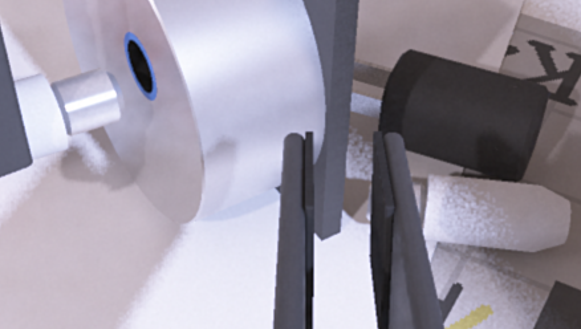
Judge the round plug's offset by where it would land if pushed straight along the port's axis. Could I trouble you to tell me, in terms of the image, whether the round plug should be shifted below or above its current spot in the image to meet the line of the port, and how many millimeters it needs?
Above, 3.4 mm
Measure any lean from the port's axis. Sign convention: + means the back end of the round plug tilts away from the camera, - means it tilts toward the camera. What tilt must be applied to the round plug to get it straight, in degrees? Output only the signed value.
-3
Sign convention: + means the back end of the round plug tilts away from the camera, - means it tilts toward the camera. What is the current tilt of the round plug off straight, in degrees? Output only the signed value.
+3
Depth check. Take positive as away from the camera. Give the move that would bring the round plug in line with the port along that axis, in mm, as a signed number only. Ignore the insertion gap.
+3.1
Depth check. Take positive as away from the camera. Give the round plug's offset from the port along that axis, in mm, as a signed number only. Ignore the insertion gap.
-3.1
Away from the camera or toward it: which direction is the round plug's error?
Toward the camera.
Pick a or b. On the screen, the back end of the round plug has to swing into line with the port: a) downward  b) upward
a
